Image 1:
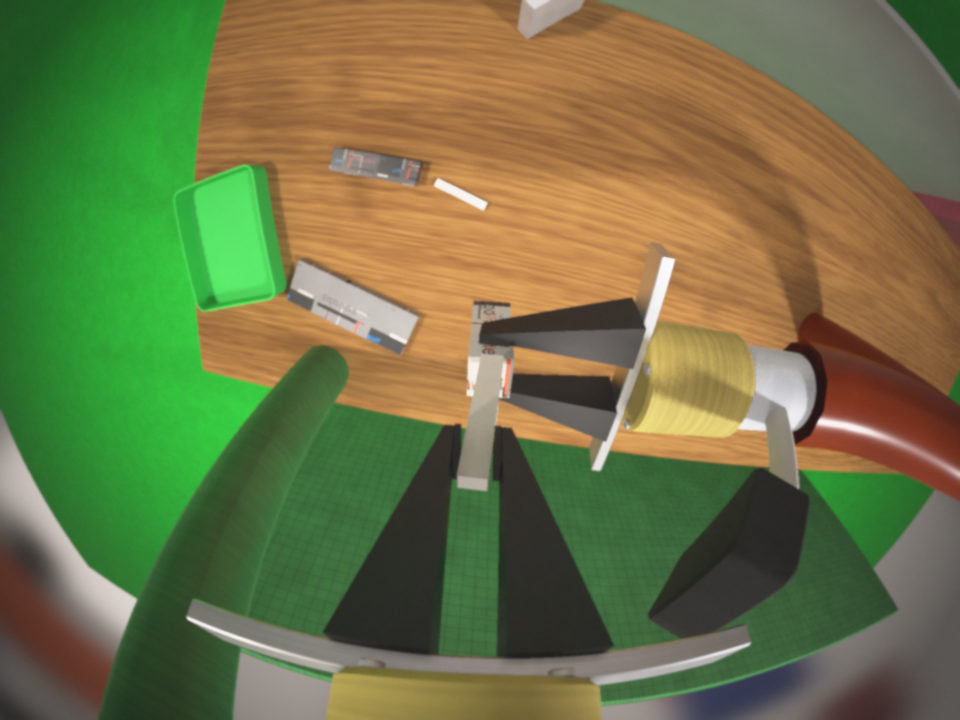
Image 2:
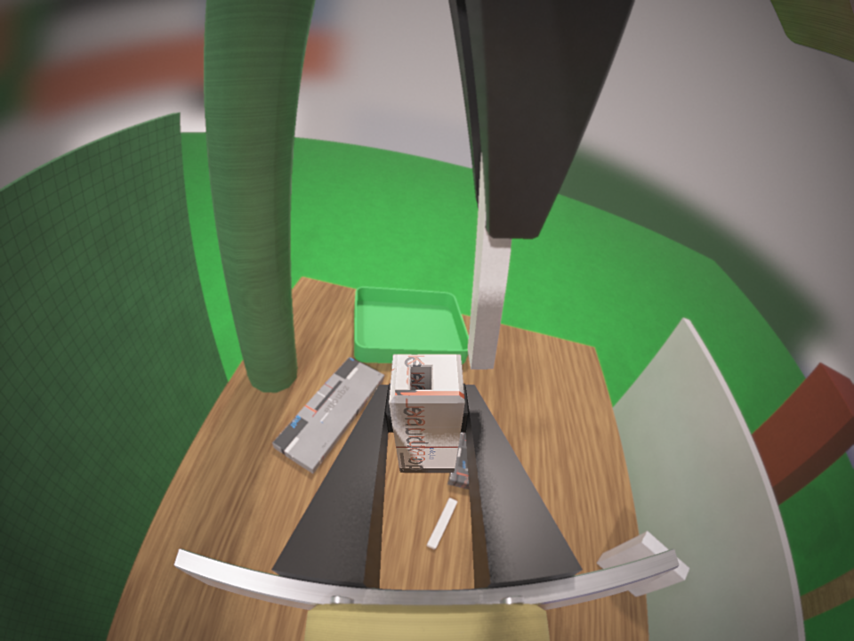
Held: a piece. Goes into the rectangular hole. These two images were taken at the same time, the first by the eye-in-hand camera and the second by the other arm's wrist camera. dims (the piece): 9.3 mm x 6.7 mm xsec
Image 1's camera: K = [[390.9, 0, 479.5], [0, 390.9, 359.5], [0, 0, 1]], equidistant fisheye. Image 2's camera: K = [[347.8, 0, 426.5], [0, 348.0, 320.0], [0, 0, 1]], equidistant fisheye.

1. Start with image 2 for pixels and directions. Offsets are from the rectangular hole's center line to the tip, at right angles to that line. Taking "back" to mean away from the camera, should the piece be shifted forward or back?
forward
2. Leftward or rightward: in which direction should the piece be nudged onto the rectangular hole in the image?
Leftward
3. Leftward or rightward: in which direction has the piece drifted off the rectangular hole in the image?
Rightward
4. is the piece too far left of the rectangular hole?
no
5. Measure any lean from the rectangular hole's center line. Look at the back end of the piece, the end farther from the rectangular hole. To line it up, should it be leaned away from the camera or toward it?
Toward it
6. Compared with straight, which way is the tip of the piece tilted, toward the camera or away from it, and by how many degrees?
Toward the camera, 5°
